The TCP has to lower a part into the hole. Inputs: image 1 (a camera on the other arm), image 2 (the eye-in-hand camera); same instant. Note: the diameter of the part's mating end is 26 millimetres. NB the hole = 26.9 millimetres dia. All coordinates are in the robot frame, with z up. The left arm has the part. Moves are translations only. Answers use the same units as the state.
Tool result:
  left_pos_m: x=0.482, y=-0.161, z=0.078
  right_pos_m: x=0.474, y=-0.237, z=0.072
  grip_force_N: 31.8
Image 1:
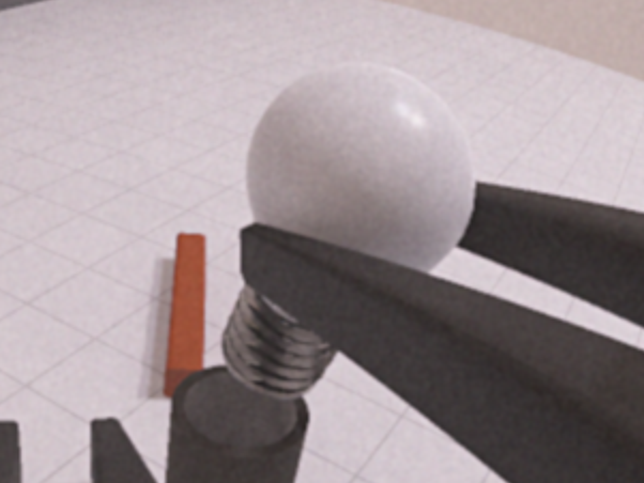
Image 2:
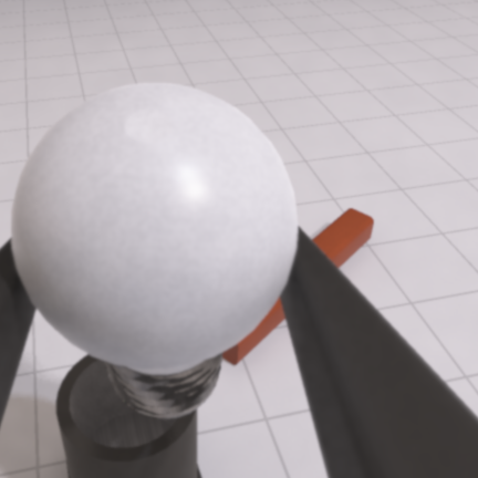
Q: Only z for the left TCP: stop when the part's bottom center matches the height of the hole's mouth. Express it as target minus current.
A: x=0.000, y=0.000, z=-0.010

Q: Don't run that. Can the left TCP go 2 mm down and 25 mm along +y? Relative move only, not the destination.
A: x=0.000, y=0.025, z=-0.002
